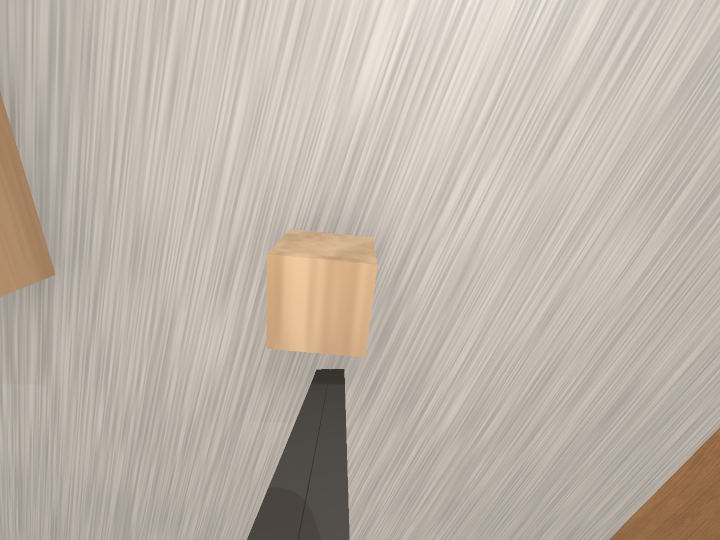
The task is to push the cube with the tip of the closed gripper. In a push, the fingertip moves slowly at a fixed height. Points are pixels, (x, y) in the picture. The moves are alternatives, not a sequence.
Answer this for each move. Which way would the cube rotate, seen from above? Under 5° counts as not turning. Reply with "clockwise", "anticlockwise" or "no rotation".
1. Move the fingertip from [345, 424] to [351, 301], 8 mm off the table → anticlockwise
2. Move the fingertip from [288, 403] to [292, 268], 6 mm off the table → clockwise
